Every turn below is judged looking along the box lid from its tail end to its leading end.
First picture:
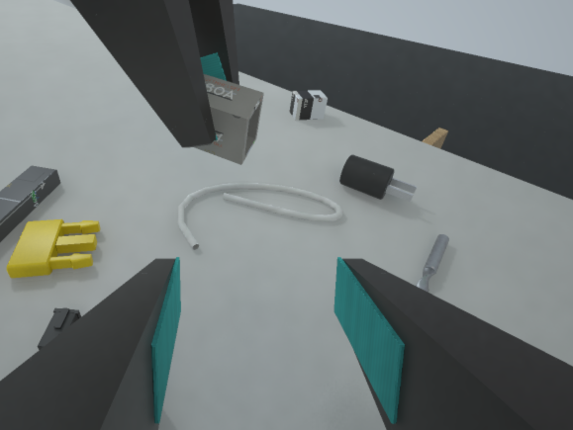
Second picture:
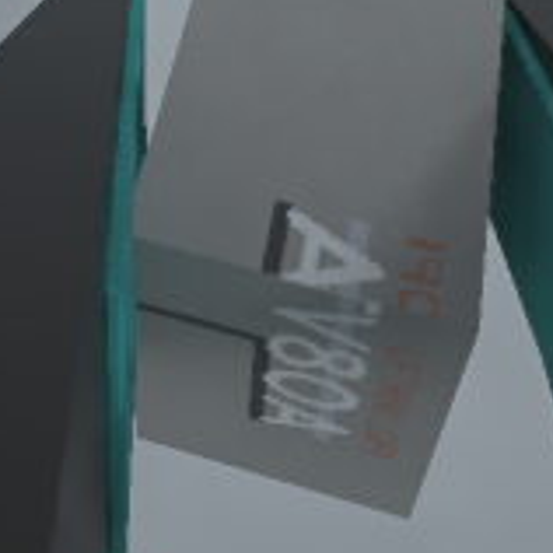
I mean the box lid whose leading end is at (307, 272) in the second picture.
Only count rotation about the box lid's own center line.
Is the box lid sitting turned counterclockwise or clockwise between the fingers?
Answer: clockwise

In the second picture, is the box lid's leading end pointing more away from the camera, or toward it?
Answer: away
